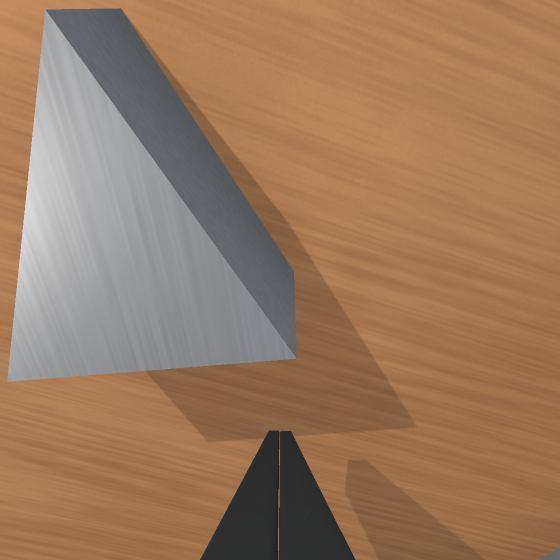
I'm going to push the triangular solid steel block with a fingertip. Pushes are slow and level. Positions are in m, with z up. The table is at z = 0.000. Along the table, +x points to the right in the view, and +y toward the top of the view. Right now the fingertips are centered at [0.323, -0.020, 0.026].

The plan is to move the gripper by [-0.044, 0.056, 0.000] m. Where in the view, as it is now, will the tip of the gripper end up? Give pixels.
[89, 273]

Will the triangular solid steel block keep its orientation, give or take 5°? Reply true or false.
false

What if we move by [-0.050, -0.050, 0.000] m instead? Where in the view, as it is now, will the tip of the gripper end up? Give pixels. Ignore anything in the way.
[128, 555]

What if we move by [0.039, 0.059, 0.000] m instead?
[452, 265]

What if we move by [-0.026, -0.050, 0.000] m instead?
[200, 555]
